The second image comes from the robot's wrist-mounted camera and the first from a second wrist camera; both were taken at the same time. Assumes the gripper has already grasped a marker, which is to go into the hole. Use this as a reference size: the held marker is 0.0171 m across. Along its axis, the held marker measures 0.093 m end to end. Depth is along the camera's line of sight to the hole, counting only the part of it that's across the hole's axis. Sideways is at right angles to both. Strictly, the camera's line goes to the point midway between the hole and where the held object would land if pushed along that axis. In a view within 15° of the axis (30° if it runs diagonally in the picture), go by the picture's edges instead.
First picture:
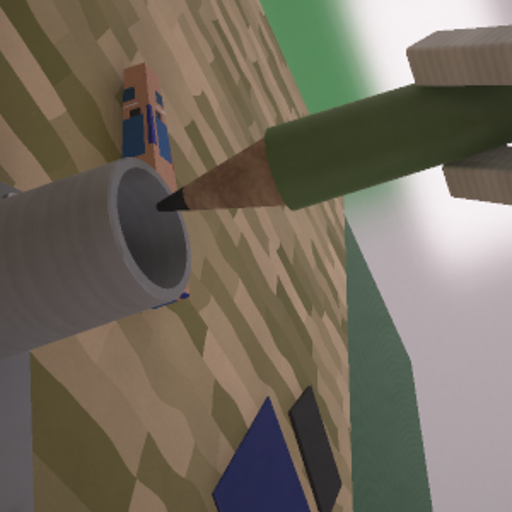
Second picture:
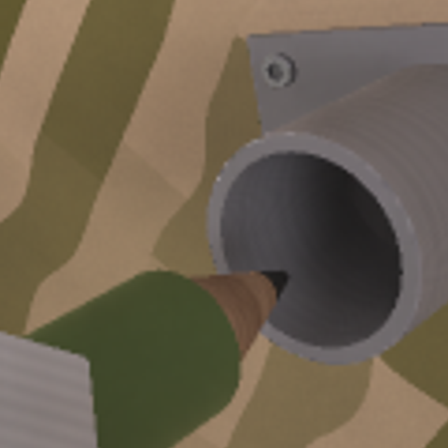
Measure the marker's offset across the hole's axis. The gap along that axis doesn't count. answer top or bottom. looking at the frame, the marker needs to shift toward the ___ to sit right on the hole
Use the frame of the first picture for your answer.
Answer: bottom

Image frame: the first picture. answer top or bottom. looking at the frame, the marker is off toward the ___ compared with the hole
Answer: top

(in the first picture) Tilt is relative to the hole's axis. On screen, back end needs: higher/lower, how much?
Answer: Higher, 1.7°

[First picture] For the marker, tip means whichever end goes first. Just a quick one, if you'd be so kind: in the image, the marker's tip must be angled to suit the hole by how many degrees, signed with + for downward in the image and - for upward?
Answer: +1.7°

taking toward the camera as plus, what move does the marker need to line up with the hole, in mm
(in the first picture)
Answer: -1.4 mm

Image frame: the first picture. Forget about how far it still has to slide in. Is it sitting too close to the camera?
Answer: Yes

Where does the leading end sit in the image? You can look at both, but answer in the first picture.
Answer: [158, 207]

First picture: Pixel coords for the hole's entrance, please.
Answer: [154, 227]

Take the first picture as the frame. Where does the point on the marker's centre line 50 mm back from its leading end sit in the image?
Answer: [403, 131]

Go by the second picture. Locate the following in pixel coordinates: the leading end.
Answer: [282, 276]

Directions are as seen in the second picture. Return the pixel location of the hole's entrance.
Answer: [307, 249]

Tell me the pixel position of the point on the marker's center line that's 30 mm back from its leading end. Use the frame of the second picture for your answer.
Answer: [148, 361]

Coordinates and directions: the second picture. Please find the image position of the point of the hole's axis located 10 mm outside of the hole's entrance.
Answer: [265, 275]

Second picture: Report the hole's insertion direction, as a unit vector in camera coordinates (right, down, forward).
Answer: [0.68, -0.17, 0.72]

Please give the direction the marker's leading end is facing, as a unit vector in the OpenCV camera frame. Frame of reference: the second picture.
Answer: [0.66, -0.15, 0.74]

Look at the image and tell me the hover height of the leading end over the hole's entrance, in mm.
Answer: 2.6 mm

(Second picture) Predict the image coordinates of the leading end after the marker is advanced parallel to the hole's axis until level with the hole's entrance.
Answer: [293, 270]

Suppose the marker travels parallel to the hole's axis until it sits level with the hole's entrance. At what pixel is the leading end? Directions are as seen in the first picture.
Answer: [145, 211]

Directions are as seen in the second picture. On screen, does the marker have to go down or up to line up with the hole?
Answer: Up

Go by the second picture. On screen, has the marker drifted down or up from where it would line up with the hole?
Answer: Down

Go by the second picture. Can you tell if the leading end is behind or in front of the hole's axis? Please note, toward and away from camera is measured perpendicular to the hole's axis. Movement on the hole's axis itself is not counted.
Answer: behind

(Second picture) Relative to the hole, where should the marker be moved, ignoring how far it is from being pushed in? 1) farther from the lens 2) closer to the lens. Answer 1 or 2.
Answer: 2
